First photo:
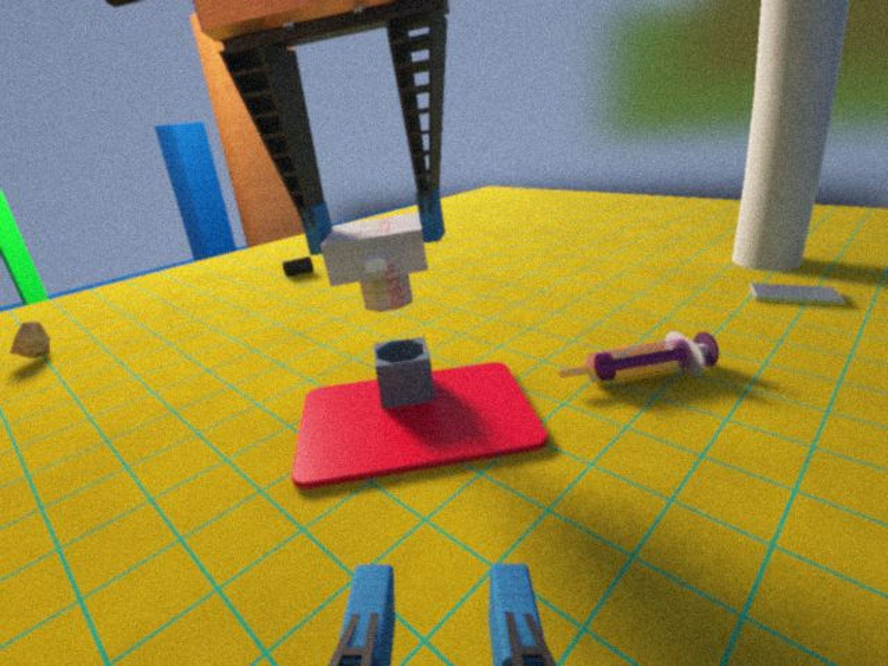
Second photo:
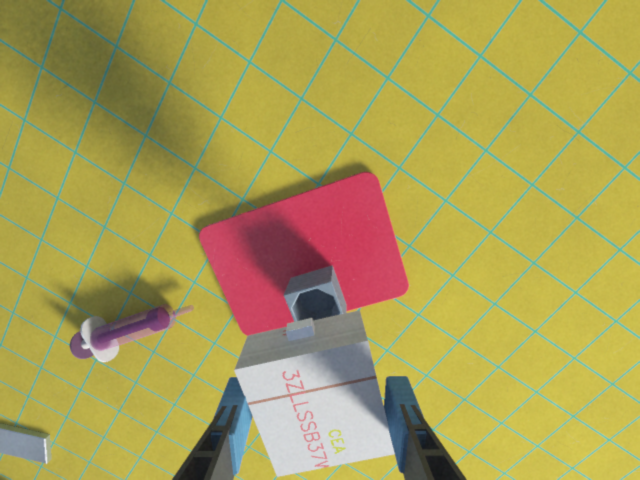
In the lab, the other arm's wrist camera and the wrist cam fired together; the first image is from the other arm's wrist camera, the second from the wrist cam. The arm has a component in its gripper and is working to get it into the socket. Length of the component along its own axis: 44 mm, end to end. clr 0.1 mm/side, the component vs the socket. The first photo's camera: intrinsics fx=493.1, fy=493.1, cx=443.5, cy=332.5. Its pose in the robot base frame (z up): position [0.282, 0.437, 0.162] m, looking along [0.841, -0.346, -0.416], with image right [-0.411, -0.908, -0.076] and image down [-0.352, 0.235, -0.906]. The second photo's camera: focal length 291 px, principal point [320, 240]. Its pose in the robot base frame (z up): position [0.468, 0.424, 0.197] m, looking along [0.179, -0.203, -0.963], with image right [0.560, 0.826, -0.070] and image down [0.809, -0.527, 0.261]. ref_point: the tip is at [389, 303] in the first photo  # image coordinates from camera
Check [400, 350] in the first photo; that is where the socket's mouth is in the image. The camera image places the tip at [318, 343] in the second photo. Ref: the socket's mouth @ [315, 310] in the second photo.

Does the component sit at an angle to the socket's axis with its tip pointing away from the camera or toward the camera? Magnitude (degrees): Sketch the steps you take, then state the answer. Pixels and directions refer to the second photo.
If it were straight, the component would be seen about 35° from end-on
It's seen about 36° from end-on
Its tail end leans 36 - 35 = 1° away from the camera, so its tip points toward the camera
Answer: 1° toward
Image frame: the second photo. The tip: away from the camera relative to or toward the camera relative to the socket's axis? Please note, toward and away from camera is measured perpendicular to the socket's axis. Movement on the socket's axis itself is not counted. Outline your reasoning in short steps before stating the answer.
The second photo: tip at [318, 343], socket at [315, 310]
The first photo: tip at [389, 303], socket at [400, 350]
Let g be the gap along the axis, d the offset away from the second photo's camera, and s the offset to the right in the second photo
s ≈ 4.6 mm
In the second photo it looks 16.5 mm out along the axis: 0.49 g + 0.87 d - 0.02 s = 16.5
In the first photo it looks 27.8 mm out along the axis: 0.9 g + 0.4 d + 0.19 s = 27.8
Solving: g = 28.6 mm, d = 3.0 mm
Answer: away
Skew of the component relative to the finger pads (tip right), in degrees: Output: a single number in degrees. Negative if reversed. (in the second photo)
0
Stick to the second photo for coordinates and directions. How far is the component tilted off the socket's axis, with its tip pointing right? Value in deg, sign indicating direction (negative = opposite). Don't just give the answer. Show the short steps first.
Tip at [318, 343]
30 mm back along its center line: [318, 386]
If it were straight, that would be at [313, 384]
The difference has a component of 5.4 px right
At about 2.3 px/mm, that's 5.4 / 2.3 = 2.3 mm
Its tail end leans asin(2.3 / 30) = 4° that way, so its tip points left
Answer: -4
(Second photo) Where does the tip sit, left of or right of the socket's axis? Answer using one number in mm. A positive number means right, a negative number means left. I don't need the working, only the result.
4.6
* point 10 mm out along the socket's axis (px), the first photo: [398, 335]
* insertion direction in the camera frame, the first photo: [0.08, 0.91, 0.42]
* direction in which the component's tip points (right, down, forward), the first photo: [0.15, 0.91, 0.38]
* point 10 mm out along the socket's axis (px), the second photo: [314, 318]
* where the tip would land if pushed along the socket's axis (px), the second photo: [322, 315]
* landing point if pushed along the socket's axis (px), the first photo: [395, 347]
